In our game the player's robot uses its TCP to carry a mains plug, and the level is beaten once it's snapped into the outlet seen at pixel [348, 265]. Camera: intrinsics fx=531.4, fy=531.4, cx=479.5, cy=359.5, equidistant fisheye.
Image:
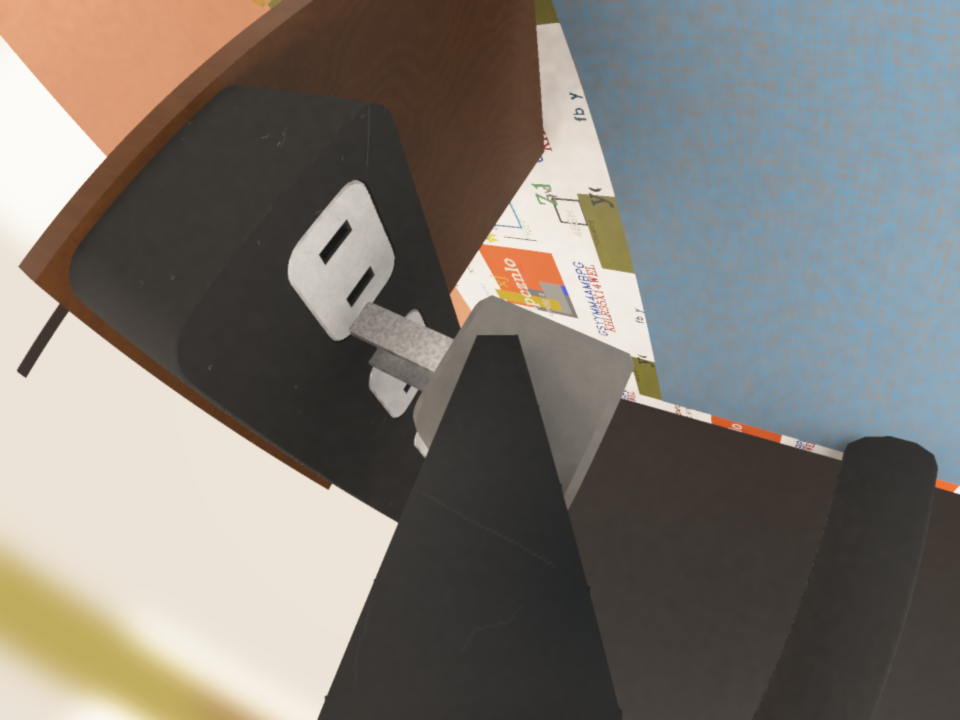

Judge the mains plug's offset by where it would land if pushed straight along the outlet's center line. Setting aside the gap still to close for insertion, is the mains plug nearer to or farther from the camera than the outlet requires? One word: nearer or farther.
farther
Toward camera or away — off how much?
10.5 mm away from the camera.
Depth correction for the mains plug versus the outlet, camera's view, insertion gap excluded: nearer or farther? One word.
nearer
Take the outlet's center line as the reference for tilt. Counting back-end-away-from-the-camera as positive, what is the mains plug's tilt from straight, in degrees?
3.1 degrees
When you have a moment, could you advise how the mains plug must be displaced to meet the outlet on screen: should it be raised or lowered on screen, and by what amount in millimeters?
Raised, 9.7 mm
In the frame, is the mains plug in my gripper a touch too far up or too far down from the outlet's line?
down
